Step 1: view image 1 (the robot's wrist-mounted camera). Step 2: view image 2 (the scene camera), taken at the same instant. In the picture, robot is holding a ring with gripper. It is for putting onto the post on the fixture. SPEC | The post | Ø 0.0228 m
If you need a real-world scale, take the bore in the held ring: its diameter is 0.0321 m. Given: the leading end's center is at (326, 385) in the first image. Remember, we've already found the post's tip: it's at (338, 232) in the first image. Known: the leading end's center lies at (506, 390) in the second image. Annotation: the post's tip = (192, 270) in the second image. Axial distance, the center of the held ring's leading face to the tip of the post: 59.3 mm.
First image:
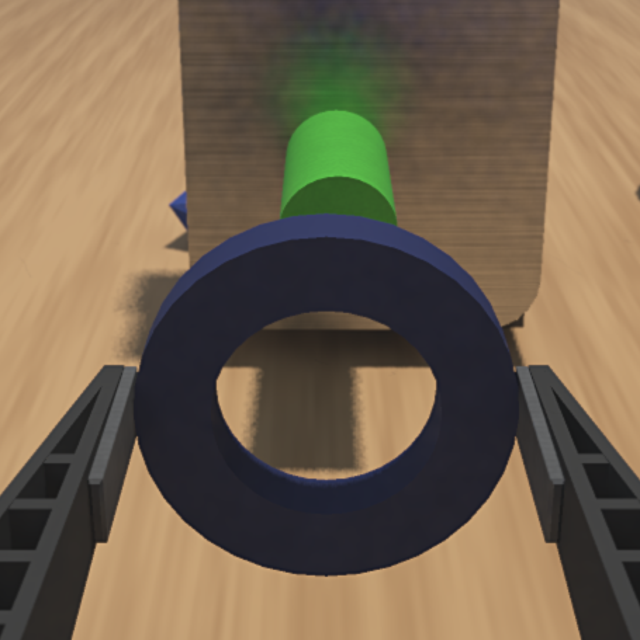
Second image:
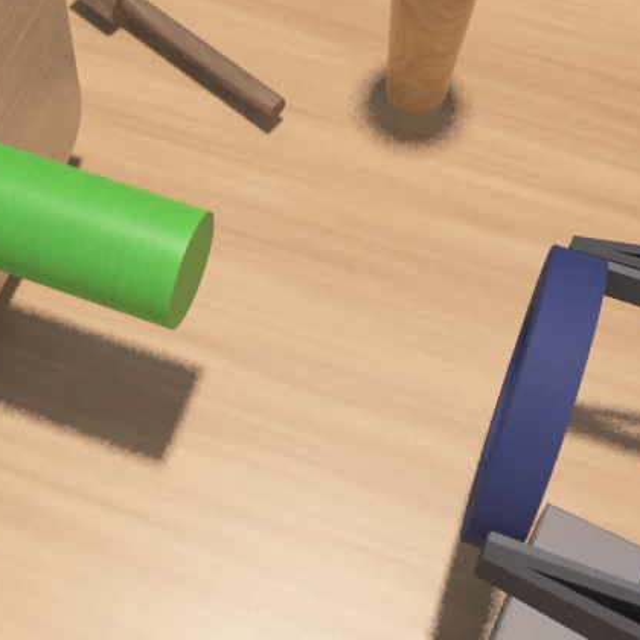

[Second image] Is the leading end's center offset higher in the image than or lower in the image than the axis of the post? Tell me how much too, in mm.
2.5 mm lower

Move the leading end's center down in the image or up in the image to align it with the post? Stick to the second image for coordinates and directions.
Up
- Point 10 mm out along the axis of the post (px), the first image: (338, 252)
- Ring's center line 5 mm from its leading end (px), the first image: (326, 401)
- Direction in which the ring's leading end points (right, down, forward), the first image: [0.00, -0.36, 0.93]
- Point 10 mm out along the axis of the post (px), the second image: (243, 287)
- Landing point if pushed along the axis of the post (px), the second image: (187, 283)
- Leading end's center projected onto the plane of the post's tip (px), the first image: (326, 238)
